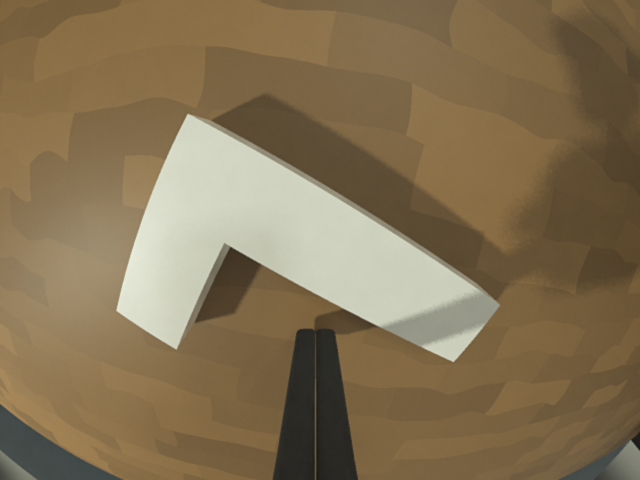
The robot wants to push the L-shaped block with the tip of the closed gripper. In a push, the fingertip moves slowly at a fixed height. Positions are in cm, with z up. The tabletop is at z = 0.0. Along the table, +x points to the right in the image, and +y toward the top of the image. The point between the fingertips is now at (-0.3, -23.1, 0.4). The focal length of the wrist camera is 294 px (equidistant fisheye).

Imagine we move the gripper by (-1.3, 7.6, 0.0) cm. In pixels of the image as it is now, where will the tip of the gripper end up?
(268, 99)

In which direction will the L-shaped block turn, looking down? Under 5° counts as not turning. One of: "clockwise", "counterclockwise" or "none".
counterclockwise
